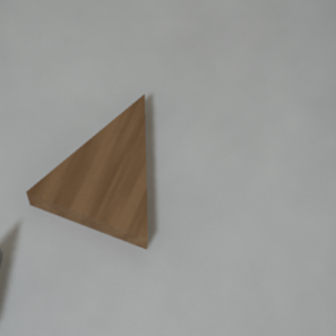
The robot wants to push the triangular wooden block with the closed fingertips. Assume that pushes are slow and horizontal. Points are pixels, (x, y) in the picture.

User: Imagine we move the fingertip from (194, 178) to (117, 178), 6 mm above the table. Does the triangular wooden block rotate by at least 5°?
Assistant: No
